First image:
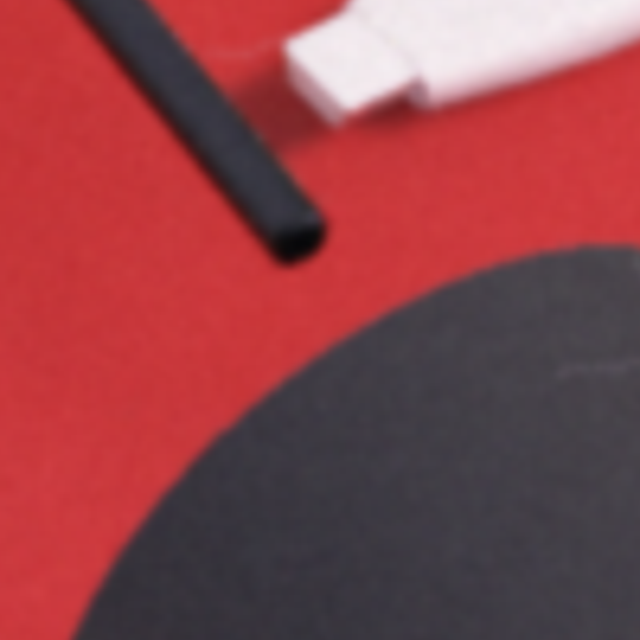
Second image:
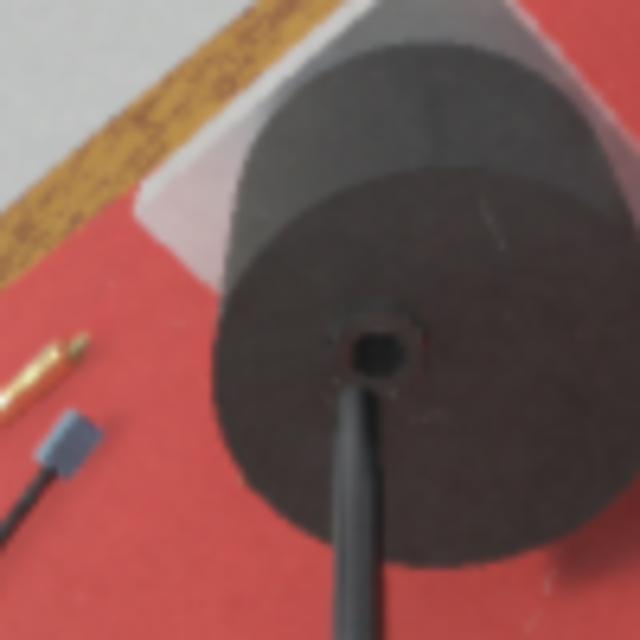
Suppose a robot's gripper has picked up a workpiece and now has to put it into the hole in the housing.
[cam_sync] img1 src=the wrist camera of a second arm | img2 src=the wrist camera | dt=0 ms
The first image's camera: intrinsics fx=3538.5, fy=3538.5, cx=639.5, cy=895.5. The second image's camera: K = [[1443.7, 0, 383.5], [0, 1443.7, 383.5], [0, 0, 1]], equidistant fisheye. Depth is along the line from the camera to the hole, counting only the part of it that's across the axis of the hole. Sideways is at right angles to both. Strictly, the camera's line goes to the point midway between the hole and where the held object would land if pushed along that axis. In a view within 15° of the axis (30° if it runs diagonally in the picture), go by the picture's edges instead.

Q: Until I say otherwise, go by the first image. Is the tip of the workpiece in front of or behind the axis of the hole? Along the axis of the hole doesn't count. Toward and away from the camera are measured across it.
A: In front
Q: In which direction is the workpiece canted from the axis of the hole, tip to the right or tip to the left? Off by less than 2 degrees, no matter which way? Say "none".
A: none
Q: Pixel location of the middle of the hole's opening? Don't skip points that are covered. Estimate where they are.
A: (421, 428)
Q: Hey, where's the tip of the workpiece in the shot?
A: (304, 245)
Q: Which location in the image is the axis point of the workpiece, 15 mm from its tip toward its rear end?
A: (191, 105)
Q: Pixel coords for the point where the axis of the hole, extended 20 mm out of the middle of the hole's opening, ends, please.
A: (265, 238)
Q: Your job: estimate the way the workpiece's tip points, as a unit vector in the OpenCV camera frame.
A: [0.57, 0.73, -0.39]
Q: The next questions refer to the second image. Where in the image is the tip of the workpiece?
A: (357, 402)
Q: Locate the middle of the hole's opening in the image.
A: (378, 356)
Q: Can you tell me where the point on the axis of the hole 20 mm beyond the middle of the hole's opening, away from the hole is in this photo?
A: (383, 451)
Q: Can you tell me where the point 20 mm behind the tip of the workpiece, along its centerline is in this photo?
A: (358, 511)
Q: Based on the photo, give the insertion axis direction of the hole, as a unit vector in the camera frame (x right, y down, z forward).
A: [-0.03, -0.52, 0.85]
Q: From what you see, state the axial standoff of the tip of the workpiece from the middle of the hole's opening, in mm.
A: 15.0
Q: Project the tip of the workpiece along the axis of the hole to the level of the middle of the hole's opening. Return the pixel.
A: (355, 334)
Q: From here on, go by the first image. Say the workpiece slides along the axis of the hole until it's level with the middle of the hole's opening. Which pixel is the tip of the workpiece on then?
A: (423, 389)
